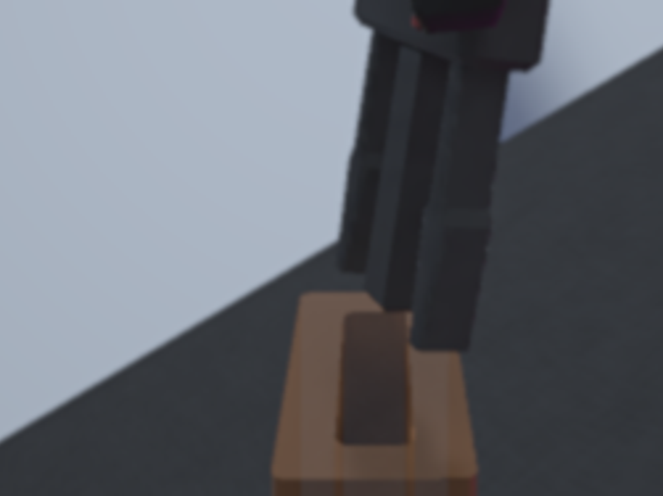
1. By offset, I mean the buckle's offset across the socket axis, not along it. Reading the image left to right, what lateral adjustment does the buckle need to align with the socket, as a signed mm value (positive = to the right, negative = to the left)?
-2 mm

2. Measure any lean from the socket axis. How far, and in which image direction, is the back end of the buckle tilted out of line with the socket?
9° to the right

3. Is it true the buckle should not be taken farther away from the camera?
Yes

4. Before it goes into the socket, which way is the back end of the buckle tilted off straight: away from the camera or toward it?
The back end is tilted 5° away from the camera.

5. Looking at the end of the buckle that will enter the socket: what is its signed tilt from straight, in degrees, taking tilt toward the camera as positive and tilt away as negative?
5°
